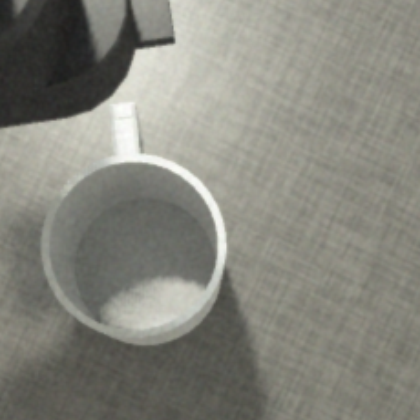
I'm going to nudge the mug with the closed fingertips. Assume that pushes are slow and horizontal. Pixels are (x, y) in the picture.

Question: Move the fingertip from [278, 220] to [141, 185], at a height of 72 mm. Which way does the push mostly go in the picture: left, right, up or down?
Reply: left

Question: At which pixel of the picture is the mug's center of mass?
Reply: [140, 248]

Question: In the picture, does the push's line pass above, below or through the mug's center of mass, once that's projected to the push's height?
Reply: Above it

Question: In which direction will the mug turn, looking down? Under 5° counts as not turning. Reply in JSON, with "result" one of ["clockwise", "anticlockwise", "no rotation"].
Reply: {"result": "anticlockwise"}
